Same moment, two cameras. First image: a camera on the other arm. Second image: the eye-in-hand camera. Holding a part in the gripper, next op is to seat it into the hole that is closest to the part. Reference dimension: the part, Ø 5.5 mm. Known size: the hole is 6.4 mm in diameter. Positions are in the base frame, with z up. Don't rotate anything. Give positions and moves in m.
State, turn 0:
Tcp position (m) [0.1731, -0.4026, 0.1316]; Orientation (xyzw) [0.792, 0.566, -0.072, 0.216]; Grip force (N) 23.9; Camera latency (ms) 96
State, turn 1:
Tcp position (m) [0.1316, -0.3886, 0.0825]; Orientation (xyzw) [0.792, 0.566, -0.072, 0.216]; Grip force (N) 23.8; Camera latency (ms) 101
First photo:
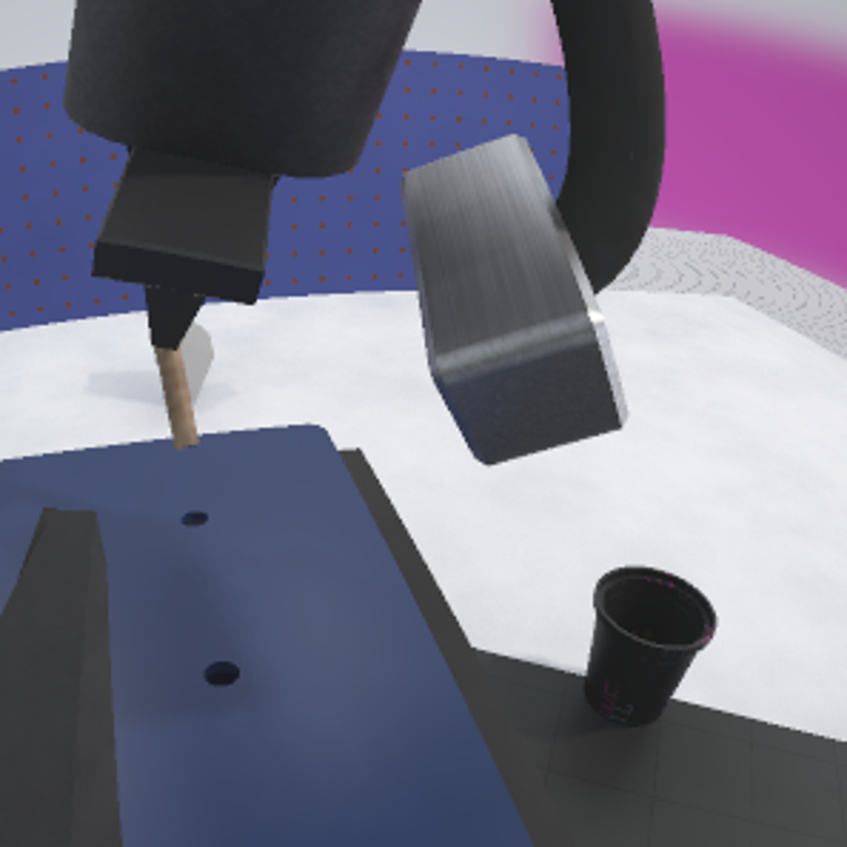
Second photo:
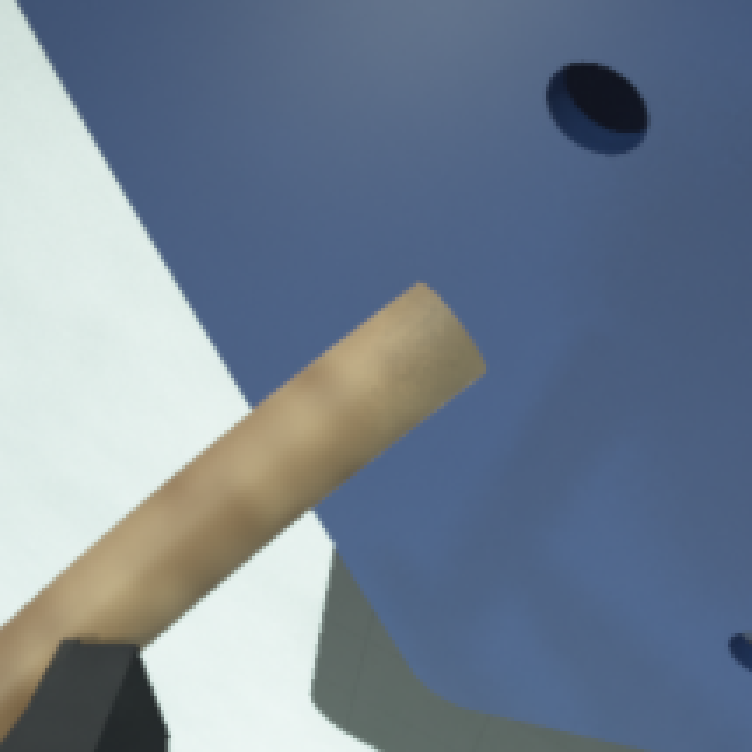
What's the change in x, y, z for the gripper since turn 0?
[-0.0415, 0.0140, -0.0491]

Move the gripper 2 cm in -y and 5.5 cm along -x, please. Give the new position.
[0.0766, -0.4086, 0.0825]
